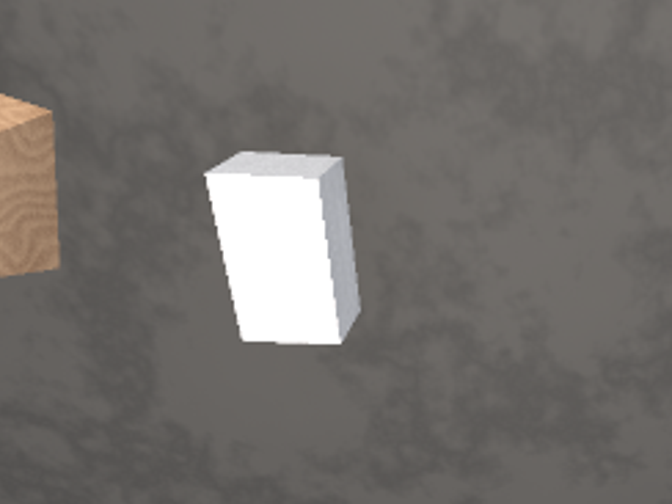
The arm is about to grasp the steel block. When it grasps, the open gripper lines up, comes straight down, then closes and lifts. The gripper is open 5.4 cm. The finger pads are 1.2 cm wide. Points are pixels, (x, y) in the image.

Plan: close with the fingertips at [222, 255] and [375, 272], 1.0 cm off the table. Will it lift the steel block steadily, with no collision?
Yes.
